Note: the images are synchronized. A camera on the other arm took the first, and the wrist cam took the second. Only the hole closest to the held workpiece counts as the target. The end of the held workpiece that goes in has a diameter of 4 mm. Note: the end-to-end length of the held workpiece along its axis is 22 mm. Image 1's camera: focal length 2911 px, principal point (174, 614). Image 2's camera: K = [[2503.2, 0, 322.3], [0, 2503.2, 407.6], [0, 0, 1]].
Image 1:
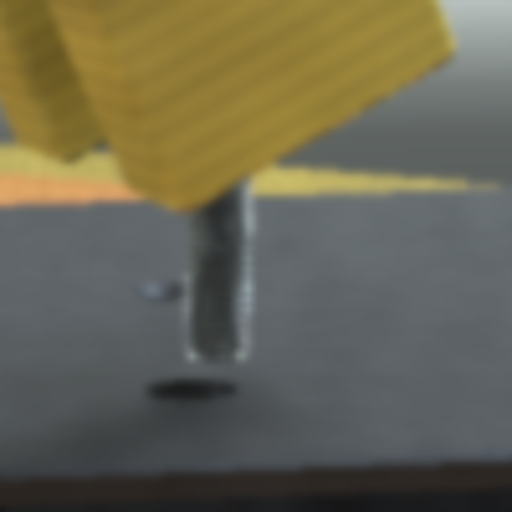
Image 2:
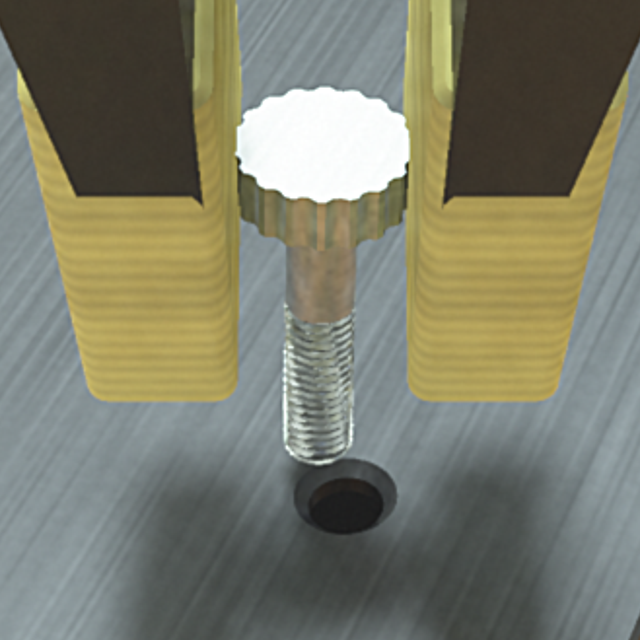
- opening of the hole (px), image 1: (188, 389)
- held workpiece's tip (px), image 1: (216, 353)
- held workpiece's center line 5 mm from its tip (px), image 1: (219, 274)
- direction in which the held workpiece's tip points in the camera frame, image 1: [-0.02, 0.94, 0.33]
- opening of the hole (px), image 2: (345, 495)
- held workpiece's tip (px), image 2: (317, 442)
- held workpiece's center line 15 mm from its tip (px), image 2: (321, 245)
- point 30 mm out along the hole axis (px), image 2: (322, 85)
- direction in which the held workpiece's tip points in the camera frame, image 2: [-0.02, 0.72, 0.69]
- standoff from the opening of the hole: 1.7 mm
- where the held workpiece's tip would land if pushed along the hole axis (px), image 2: (319, 462)
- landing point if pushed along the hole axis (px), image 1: (217, 380)
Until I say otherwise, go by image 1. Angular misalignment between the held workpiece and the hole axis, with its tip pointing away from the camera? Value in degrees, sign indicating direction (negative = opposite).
2
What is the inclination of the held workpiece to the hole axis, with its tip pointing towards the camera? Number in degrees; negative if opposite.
-2
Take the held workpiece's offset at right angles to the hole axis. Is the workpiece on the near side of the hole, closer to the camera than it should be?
No
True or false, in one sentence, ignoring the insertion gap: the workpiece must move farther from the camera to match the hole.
False, it must not move farther from the camera.
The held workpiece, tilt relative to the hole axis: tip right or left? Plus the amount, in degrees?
3° left
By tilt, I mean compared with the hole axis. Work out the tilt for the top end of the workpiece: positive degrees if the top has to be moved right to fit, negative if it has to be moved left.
-3°
